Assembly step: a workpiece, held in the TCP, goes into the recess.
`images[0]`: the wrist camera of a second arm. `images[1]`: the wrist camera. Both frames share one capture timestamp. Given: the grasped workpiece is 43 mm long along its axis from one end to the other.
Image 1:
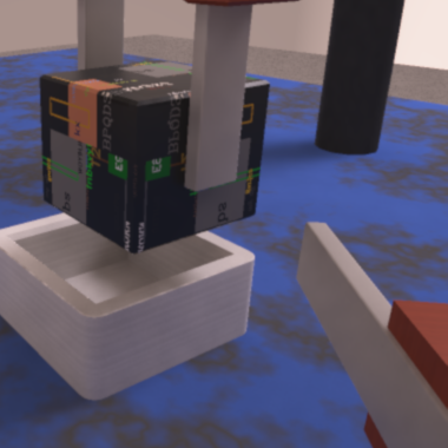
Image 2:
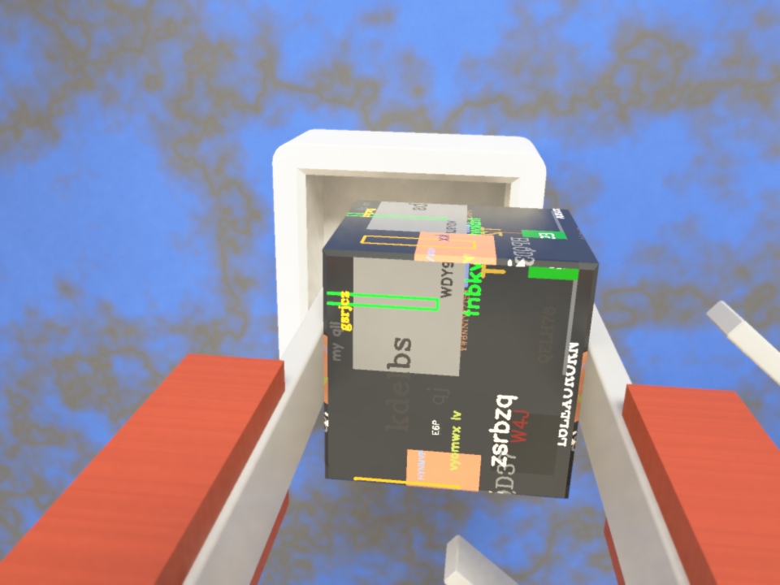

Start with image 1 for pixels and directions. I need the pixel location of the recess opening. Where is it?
(115, 244)
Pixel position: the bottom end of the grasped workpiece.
(145, 209)
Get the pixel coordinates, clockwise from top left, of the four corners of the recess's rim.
(12, 236), (129, 204), (225, 253), (97, 299)
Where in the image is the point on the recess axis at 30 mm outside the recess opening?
(116, 163)
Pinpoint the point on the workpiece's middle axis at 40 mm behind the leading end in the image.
(150, 86)
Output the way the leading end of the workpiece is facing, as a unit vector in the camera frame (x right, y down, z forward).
[0.01, 0.92, 0.39]
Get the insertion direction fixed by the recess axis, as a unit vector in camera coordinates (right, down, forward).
[0.01, 0.92, 0.39]
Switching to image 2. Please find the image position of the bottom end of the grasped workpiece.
(455, 301)
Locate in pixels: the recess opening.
(403, 279)
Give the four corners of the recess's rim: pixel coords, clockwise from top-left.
(303, 175), (511, 184), (496, 375), (307, 362)
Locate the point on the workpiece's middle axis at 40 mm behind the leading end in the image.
(451, 375)
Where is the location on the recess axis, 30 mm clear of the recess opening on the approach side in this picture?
(391, 320)
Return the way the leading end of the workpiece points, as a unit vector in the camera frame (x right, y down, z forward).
[0.11, -0.34, 0.93]
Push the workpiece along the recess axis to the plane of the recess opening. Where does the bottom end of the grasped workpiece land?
(456, 278)
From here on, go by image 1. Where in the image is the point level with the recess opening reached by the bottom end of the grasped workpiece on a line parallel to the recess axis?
(143, 258)
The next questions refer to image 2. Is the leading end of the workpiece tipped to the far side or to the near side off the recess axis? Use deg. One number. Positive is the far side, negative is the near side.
0
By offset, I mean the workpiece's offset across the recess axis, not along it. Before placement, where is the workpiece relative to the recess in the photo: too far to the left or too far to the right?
It's too far to the right.
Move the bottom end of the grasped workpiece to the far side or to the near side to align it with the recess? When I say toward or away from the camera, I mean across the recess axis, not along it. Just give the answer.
Far side
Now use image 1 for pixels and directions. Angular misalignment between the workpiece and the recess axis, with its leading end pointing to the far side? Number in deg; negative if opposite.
0
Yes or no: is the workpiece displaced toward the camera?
Yes
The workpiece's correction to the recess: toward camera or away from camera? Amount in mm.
Away from camera, 11 mm.
